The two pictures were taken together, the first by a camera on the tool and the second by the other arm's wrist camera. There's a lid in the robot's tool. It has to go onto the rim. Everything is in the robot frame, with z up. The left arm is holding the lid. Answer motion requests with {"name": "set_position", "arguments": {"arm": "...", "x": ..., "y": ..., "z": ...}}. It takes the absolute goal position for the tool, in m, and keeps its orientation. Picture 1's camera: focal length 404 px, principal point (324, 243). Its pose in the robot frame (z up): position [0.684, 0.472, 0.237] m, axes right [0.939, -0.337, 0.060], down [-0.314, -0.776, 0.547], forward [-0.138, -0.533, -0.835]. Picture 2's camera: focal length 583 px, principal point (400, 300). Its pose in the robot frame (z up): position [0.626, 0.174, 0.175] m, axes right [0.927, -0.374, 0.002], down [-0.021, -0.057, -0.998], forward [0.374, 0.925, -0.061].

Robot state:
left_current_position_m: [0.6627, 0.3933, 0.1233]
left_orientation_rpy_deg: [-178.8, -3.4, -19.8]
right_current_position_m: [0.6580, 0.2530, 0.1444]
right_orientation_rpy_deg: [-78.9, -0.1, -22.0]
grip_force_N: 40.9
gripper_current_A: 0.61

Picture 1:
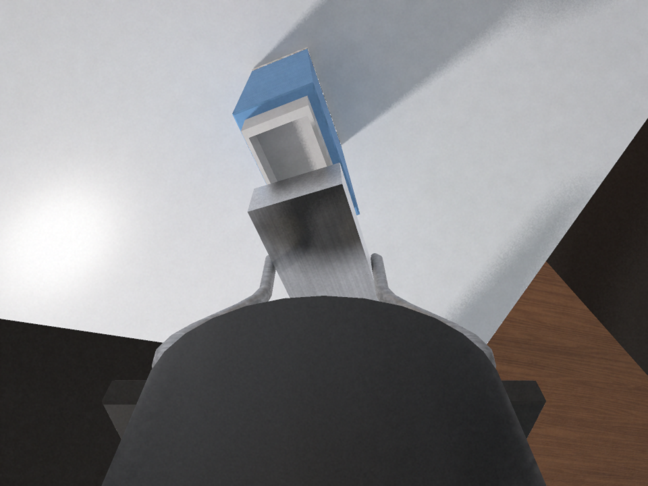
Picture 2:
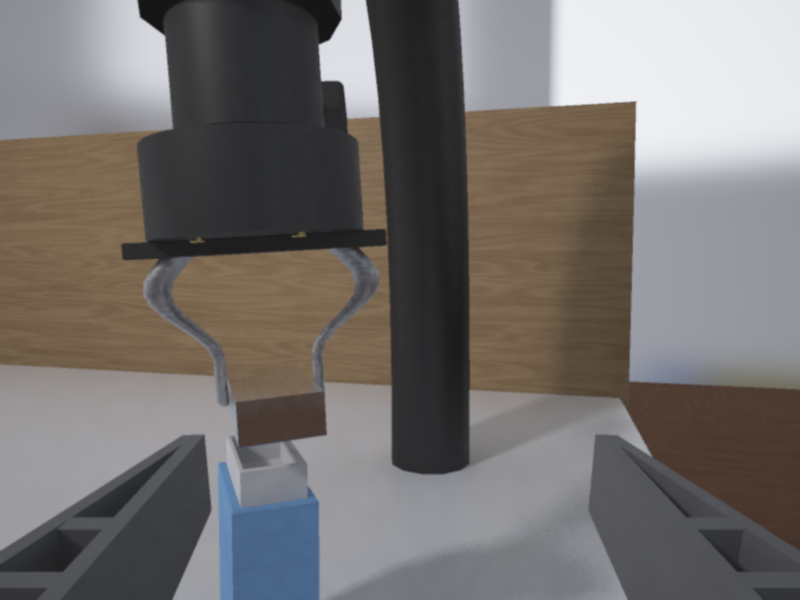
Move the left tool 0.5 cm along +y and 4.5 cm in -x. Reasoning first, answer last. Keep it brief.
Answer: Now at [0.6627, 0.3933, 0.1233]
Move by [-0.0450, 0.0050, 0.0000]
x: 0.6627 - 0.0450 = 0.6177
y: 0.3933 + 0.0050 = 0.3983
z: 0.1233 + 0.0000 = 0.1233
=> {"name": "set_position", "arguments": {"arm": "left", "x": 0.6177, "y": 0.3983, "z": 0.1233}}
